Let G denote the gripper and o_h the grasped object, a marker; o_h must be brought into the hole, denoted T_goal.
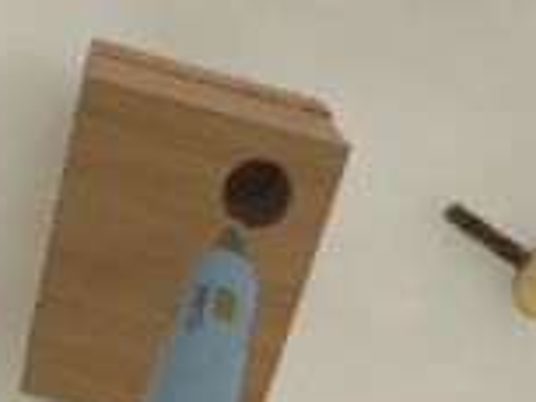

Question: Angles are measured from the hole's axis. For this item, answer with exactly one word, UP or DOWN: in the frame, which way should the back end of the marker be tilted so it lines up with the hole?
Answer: UP
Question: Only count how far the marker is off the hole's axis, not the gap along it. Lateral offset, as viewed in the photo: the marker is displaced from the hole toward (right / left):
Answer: Left
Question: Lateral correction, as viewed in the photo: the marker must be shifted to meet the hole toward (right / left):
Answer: Right
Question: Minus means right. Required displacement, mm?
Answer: -4.5 mm
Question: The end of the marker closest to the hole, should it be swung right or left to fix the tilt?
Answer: It should be swung left.
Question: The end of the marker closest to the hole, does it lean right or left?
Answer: It leans right.
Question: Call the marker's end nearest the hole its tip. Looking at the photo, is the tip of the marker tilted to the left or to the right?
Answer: To the right.
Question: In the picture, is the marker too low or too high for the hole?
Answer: It's too low in the picture.
